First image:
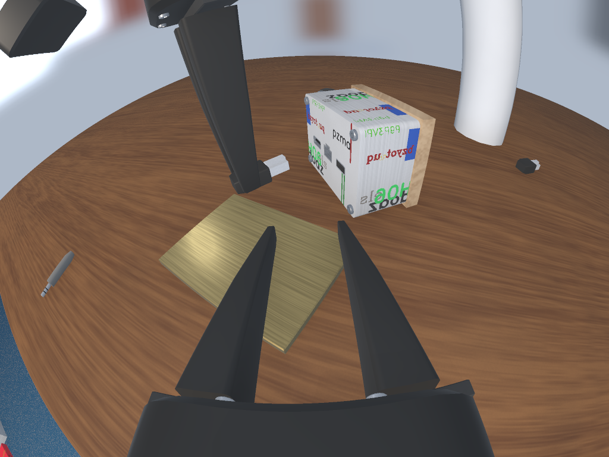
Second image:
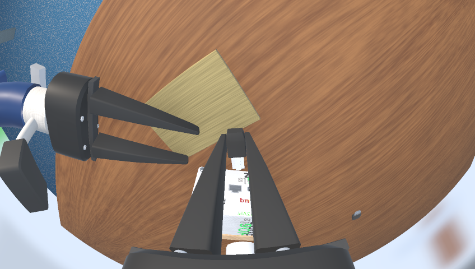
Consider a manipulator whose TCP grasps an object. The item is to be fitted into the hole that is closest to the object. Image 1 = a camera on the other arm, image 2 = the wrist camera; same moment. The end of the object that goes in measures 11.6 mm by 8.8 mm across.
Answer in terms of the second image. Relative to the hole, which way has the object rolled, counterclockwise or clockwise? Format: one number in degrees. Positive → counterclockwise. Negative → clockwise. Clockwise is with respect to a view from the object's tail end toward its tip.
+1
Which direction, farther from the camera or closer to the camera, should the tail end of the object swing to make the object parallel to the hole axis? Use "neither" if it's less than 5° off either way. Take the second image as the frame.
neither
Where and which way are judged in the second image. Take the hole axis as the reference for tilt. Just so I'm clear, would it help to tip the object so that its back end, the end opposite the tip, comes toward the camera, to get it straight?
Yes
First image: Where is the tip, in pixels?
(285, 162)
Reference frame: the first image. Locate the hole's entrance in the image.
(327, 153)
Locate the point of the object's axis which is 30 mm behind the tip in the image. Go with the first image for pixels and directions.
(246, 178)
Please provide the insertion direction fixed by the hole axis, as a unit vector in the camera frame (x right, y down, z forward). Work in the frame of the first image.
[0.94, -0.28, 0.20]
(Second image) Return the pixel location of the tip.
(238, 166)
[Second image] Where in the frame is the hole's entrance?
(235, 188)
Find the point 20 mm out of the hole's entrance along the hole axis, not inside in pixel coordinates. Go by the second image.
(237, 175)
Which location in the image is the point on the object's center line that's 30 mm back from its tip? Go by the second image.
(235, 140)
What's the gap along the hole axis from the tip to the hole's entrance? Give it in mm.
33 mm
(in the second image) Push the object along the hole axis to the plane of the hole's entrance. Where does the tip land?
(234, 188)
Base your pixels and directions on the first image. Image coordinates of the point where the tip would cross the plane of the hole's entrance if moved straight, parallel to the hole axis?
(328, 152)
